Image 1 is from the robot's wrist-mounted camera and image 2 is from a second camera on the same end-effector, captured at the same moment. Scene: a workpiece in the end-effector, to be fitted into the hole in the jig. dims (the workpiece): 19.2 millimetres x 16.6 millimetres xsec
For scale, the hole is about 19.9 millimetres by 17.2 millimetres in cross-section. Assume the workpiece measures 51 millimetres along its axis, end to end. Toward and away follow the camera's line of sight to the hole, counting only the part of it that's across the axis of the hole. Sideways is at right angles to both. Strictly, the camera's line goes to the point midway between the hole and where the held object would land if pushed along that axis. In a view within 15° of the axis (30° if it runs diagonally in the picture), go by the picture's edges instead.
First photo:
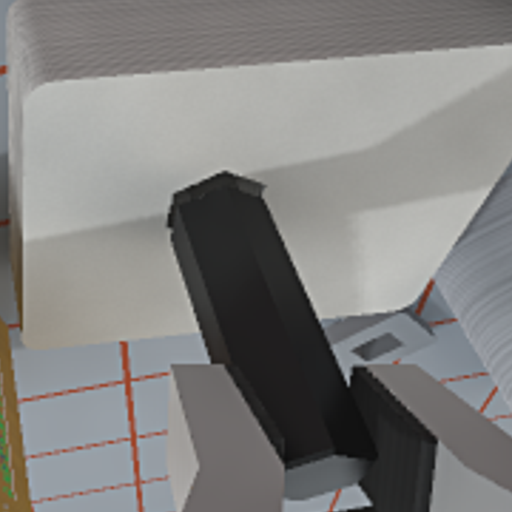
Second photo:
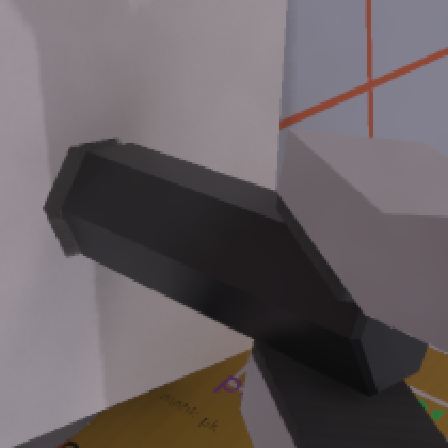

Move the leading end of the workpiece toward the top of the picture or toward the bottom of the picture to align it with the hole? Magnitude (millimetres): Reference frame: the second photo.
0.7 mm down
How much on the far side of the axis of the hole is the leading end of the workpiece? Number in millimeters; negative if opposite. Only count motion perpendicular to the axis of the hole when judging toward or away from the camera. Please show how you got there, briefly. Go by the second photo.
The second photo: leading end at [103, 196], hole at [92, 196]
The first photo: leading end at [215, 216], hole at [214, 207]
Let g be the gap along the axis, d the offset away from the second photo's camera, and s the offset downward in the second photo
s ≈ -0.7 mm
In the second photo it looks 1.6 mm out along the axis: 0.72 g + 0.69 d = 1.6
In the first photo it looks -0.5 mm across the axis (right is positive): -0.76 d - 0.65 s = -0.5
Solving: g = 1.0 mm, d = 1.3 mm
So: 1.3
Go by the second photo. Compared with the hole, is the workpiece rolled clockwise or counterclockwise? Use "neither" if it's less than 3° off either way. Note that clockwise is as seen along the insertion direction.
neither
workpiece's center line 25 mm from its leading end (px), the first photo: [258, 328]
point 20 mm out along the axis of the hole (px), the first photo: [248, 294]
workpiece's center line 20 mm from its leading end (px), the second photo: [201, 236]
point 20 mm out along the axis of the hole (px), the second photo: [188, 236]
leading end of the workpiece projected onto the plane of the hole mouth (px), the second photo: [99, 194]
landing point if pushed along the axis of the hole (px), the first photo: [213, 211]
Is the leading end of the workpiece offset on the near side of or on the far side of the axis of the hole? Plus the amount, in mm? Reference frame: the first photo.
1.3 mm to the far side
